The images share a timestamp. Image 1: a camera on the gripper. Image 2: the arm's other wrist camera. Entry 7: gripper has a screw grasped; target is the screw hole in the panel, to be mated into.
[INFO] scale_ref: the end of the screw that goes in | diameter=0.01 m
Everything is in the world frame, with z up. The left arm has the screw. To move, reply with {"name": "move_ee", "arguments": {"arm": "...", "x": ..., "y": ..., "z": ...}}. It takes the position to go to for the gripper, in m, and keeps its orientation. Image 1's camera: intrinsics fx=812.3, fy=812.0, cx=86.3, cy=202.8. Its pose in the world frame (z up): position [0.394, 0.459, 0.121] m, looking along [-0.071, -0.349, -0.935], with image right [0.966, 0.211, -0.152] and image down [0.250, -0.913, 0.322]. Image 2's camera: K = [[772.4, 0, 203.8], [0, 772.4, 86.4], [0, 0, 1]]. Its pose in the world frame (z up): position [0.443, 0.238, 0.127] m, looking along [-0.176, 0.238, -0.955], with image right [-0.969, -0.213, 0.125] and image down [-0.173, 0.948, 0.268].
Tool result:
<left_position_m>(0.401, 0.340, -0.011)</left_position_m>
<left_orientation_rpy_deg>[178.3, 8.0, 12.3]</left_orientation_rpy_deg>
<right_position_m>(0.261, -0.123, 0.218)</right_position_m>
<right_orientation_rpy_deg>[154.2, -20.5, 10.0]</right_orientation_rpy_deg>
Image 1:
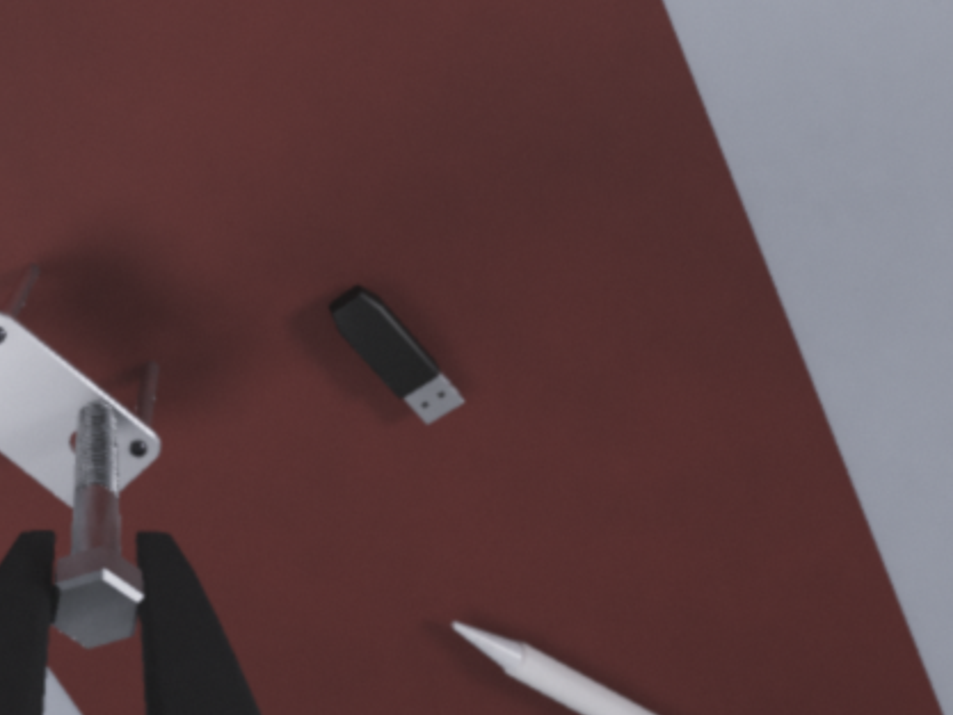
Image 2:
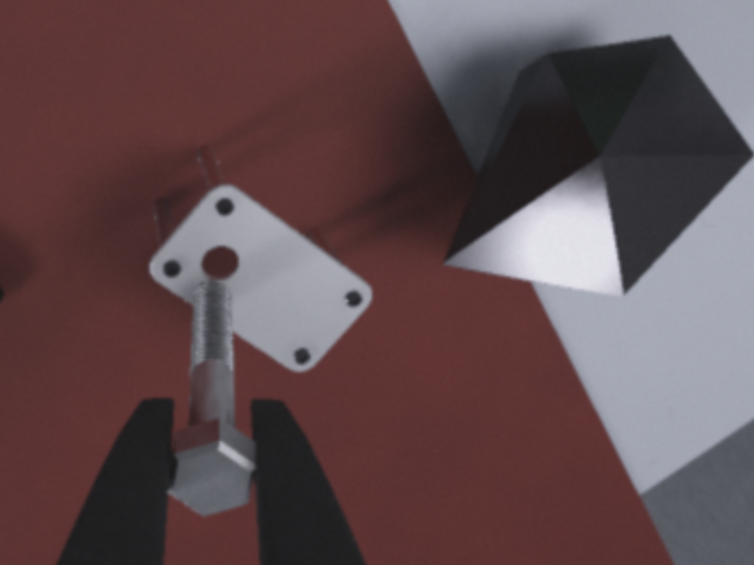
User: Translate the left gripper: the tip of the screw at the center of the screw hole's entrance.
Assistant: {"name": "move_ee", "arguments": {"arm": "left", "x": 0.401, "y": 0.331, "z": -0.012}}
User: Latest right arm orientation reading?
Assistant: [154.2, -20.5, 10.0]
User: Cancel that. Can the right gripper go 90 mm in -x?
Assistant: {"name": "move_ee", "arguments": {"arm": "right", "x": 0.171, "y": -0.123, "z": 0.218}}
